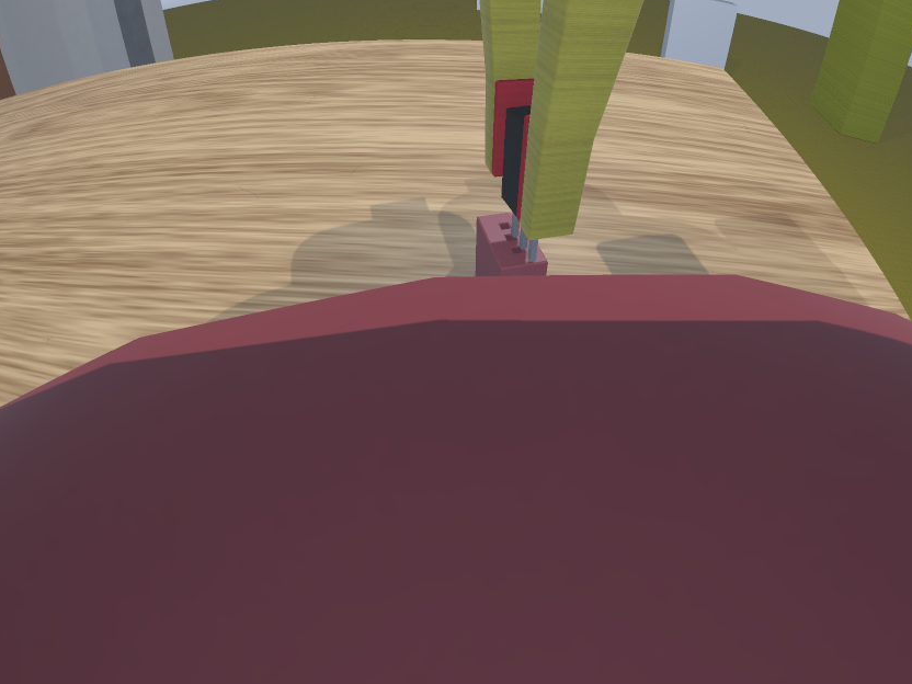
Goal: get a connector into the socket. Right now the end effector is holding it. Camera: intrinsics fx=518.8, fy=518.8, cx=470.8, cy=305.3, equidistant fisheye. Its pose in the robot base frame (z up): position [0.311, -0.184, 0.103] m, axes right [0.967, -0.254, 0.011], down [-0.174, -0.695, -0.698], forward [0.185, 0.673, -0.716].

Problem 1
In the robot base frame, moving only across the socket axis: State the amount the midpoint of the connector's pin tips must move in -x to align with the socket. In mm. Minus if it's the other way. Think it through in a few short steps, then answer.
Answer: Move right ≈ -3.3 mm, along [0.93, -0.37, 0.00]
Move away from the camera ≈ 4.3 mm, along [0.37, 0.93, 0.00]
x: -3.3 × 0.93 + 4.3 × 0.37 = -1.5 mm
Answer: 1.5
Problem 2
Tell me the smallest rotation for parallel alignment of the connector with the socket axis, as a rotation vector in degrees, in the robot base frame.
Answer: [0, 0, 0]
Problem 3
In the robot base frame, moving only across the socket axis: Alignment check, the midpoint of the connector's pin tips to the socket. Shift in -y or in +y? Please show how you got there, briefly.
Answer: Move right ≈ -3.3 mm, along [0.93, -0.37, 0.00]
Move away from the camera ≈ 4.3 mm, along [0.37, 0.93, 0.00]
y: -3.3 × -0.37 + 4.3 × 0.93 = 5.2 mm
Answer: +y
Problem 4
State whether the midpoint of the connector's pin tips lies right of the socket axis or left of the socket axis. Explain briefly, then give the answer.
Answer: Lower end at (522, 246), socket at (510, 237)
Gap along the axis ≈ 0.7 mm
Pushed straight in, it lands at (522, 248)
Its miss has a component of 12.9 px right
Scale that way ≈ 3.93 px/mm
Offset = 12.9 / 3.93 = 3.3 mm
Answer: Right
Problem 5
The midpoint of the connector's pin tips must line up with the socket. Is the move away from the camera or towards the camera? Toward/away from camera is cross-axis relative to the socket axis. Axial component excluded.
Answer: Away
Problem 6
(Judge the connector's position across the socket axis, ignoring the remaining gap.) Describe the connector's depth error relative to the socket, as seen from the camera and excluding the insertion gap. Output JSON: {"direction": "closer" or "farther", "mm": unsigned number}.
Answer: {"direction": "closer", "mm": 4.3}
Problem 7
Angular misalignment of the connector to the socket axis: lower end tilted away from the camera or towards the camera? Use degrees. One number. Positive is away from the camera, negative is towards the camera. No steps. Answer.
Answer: 0
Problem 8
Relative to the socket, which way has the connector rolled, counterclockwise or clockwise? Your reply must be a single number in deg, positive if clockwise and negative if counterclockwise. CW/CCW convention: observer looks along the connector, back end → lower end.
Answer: -6
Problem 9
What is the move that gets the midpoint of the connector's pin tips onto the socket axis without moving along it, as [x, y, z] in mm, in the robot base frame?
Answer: [-1.5, 5.2, 0.0]
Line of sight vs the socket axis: 52°
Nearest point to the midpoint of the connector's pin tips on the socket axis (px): (510, 235)
